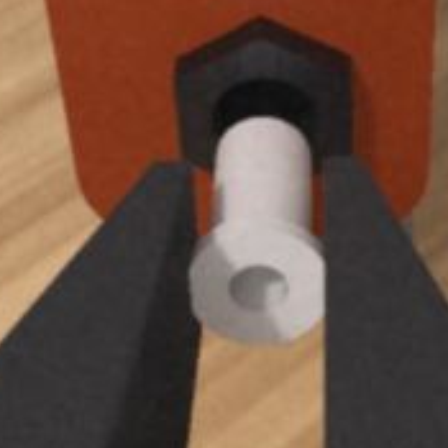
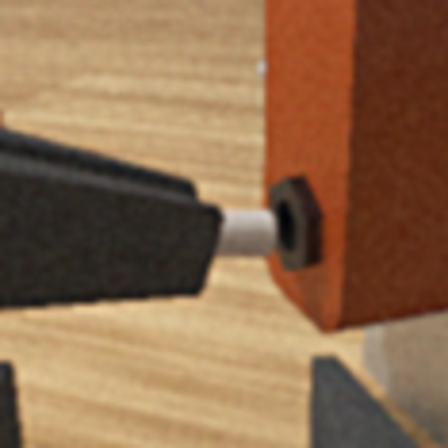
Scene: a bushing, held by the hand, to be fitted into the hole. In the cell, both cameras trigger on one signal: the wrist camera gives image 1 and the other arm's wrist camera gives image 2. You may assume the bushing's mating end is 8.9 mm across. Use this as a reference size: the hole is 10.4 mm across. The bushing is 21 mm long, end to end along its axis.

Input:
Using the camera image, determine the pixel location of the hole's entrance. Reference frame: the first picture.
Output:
[265, 121]

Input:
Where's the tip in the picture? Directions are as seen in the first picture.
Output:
[263, 158]

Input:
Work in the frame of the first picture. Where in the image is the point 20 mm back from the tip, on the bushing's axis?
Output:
[259, 283]

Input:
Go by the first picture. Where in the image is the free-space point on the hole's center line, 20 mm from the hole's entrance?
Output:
[259, 266]

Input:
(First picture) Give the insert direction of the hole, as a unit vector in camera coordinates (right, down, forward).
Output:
[-0.03, -0.67, 0.75]

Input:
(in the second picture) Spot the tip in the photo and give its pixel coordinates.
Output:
[265, 234]

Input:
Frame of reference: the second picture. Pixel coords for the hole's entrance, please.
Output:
[285, 225]

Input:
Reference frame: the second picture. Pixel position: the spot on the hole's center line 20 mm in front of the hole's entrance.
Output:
[185, 240]

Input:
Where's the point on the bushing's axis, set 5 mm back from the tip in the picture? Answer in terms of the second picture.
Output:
[240, 234]

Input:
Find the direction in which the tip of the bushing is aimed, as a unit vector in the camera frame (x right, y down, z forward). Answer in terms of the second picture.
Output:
[0.91, -0.06, 0.40]

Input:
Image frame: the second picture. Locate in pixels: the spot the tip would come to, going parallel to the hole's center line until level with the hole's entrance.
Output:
[285, 230]

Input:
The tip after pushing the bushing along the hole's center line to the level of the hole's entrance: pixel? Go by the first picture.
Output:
[264, 130]

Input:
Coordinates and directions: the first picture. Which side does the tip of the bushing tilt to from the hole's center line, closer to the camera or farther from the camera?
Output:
Farther

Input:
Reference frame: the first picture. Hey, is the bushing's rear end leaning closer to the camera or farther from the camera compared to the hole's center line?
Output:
Closer

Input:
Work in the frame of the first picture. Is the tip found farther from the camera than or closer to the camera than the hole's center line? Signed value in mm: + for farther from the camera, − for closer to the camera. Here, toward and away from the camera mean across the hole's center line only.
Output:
1

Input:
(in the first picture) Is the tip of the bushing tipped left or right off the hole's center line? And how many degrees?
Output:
0 degrees

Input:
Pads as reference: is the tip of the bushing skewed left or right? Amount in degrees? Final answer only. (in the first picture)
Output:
Left, 1 degree

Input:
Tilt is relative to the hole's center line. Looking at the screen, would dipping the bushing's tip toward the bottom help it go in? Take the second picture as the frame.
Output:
No
